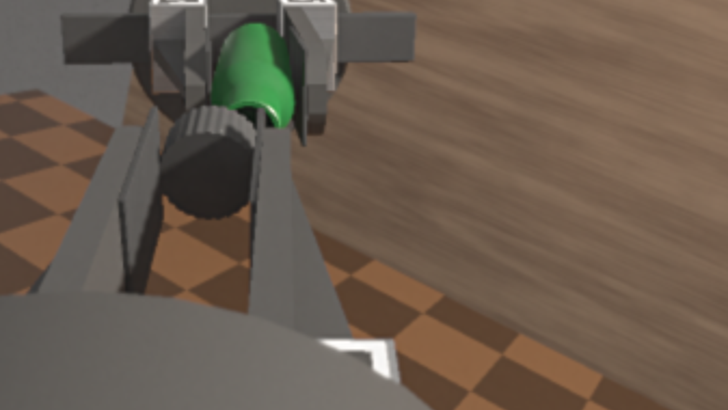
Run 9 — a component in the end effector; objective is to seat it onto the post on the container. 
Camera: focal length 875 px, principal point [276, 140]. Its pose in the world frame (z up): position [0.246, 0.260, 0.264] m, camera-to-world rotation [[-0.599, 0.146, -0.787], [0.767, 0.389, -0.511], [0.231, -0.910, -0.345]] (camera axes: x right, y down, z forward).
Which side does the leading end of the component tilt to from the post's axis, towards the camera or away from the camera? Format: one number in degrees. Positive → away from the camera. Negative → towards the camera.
-11
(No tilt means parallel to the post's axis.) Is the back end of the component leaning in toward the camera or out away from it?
away
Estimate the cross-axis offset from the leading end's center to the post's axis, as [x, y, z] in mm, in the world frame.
[-3.9, 5.0, 1.2]
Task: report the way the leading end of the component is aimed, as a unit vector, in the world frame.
[-0.78, -0.62, 0.11]
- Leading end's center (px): [213, 148]
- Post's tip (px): [248, 131]
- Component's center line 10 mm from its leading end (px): [208, 174]
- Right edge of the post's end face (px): [280, 136]
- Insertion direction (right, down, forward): [-0.01, -0.28, 0.96]
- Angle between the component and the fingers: 0°
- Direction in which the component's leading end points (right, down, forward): [0.02, -0.45, 0.89]
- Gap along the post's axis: 13.4 mm
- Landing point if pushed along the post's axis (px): [217, 130]
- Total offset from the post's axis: 6.5 mm
